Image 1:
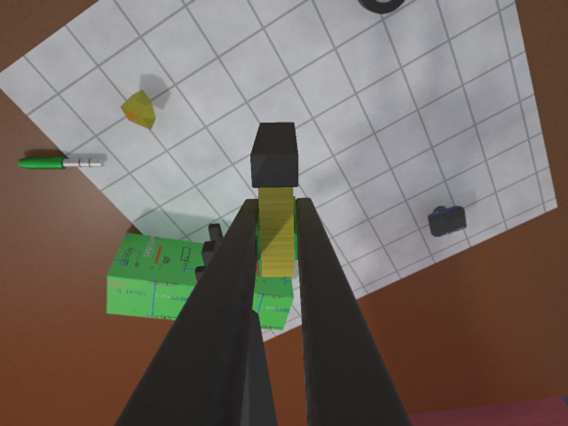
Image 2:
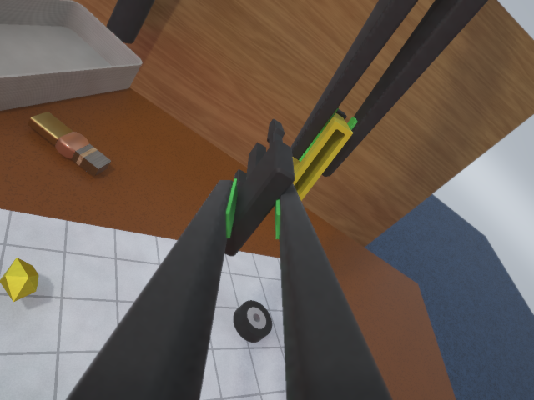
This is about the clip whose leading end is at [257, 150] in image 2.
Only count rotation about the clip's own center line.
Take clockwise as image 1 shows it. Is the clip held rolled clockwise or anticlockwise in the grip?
Anticlockwise
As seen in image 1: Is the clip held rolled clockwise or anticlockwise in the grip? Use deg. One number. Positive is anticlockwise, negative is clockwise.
32
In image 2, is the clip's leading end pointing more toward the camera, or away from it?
Away
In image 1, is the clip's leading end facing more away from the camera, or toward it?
Toward
